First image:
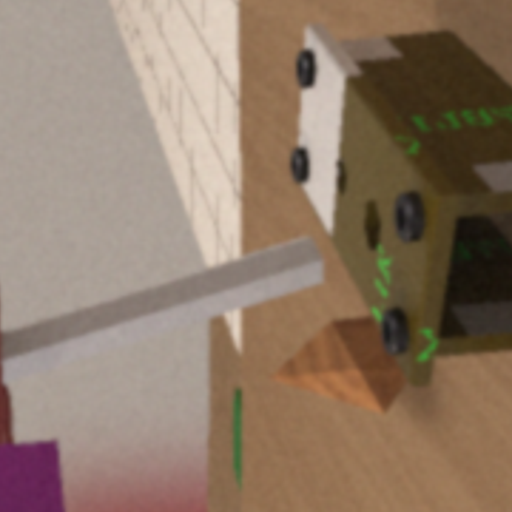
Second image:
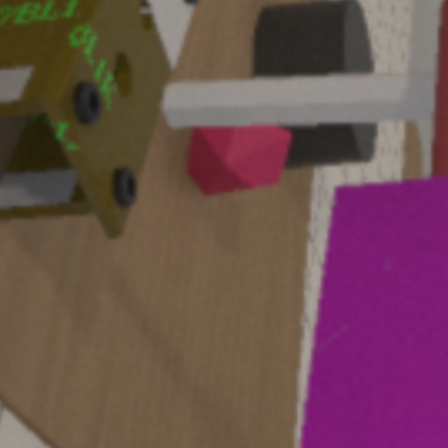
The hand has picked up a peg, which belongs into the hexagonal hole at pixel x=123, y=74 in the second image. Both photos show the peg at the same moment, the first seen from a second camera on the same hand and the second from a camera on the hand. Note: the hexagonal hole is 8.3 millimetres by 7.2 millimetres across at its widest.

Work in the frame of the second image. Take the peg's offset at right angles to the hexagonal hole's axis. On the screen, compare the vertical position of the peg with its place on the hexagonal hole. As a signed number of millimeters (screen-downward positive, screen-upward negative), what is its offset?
+5 mm
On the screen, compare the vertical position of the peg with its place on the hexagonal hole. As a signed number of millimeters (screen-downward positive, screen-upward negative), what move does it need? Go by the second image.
-5 mm
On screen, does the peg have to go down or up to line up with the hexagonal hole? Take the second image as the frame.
Up
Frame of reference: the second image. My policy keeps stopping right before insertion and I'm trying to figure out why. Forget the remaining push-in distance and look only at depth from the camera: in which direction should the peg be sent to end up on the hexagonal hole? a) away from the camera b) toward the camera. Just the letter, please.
a
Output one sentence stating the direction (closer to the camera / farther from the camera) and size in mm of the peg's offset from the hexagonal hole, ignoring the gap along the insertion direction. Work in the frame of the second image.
The peg is 6 mm closer to the camera.
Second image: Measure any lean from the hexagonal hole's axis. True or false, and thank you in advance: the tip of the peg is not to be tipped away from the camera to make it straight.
True
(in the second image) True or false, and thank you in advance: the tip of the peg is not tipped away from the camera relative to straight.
False
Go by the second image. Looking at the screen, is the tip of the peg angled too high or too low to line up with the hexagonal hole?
Too high
